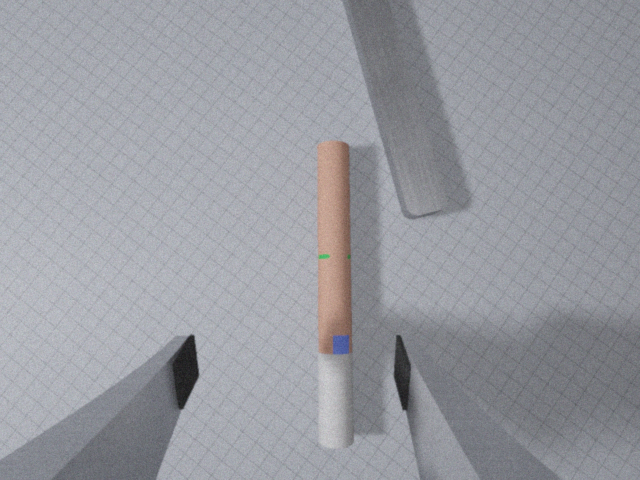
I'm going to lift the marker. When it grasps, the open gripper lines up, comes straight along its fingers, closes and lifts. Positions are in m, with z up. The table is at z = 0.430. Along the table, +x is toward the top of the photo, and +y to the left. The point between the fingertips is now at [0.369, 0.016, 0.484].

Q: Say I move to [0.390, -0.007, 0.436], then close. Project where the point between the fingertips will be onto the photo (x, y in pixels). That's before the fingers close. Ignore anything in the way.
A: [349, 293]

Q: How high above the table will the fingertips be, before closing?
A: 0.006 m

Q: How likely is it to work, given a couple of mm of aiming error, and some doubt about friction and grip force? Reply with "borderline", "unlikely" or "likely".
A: likely
